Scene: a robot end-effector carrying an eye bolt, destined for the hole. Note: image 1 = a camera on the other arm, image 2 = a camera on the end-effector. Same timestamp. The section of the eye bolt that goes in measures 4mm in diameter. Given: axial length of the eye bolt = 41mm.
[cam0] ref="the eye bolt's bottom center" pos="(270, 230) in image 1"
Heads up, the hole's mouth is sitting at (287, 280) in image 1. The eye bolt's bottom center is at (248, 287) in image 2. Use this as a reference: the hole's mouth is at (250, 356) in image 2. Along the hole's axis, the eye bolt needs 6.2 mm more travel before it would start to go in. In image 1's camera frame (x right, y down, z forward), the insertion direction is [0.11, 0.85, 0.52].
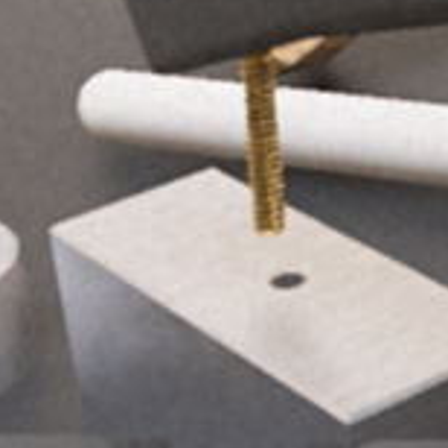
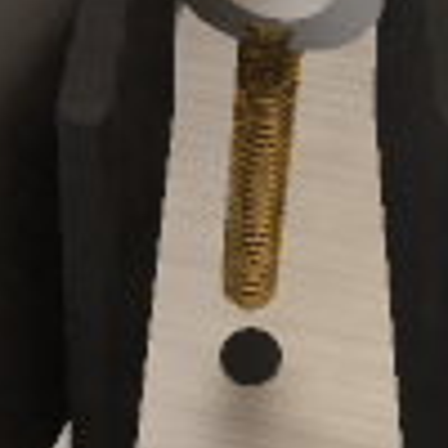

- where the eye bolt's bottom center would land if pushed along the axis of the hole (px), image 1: (275, 277)

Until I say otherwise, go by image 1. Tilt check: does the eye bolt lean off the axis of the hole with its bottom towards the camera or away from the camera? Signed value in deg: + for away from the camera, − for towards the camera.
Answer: -2

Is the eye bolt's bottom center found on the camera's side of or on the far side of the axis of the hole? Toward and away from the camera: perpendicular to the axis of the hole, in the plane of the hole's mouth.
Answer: far side

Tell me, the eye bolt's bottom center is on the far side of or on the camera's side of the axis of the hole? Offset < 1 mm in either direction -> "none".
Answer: far side
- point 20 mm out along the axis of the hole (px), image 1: (270, 121)

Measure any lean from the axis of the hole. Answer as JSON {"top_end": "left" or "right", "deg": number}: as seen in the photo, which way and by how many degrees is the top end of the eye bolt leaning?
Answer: {"top_end": "right", "deg": 2}

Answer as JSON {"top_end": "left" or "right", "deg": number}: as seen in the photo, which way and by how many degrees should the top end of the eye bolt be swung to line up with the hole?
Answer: {"top_end": "left", "deg": 2}
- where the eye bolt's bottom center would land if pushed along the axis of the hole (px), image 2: (248, 332)
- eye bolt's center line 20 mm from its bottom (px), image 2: (263, 116)
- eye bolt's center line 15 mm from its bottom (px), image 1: (260, 107)
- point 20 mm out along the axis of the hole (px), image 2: (250, 199)

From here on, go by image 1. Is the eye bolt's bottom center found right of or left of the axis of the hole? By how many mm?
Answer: 1 mm left

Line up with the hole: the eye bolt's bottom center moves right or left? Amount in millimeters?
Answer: 1 mm right

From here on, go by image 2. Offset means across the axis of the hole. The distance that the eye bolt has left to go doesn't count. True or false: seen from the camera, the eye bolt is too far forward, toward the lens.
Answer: False

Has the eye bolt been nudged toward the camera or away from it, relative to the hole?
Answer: Away from it

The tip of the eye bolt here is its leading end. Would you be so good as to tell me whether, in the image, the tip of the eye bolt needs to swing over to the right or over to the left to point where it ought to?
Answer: It needs to swing 3° over to the right.

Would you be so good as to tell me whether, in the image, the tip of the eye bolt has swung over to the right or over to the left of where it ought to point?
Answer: It has swung 3° over to the left.
